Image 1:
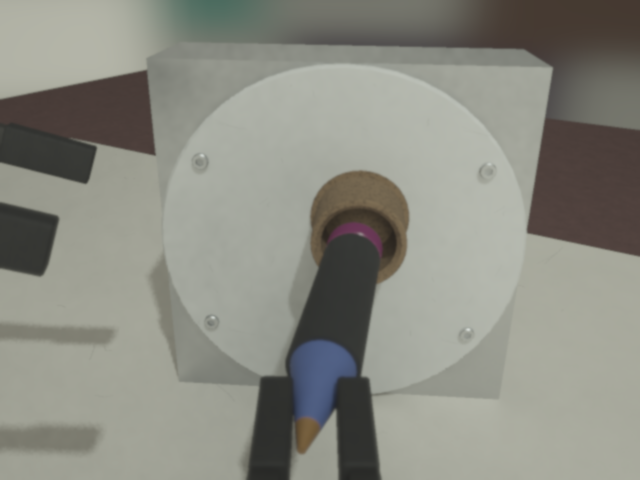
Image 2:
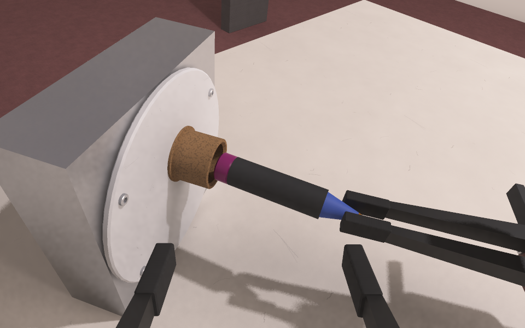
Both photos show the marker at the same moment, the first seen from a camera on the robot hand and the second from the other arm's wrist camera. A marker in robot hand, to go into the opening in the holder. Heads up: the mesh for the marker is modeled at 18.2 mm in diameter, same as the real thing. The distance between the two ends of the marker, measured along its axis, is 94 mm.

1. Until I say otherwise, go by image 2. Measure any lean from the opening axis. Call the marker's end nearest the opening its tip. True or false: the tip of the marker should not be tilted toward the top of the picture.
True

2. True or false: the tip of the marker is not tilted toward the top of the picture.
False

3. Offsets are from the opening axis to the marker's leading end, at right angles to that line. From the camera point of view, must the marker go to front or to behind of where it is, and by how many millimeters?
To behind, 1.1 mm

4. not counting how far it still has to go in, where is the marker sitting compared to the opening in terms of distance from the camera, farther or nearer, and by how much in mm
nearer, 1.1 mm

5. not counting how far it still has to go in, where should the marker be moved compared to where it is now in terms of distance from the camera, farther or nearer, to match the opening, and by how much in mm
farther, 1.1 mm

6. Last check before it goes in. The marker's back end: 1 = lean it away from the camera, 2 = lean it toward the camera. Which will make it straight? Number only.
1
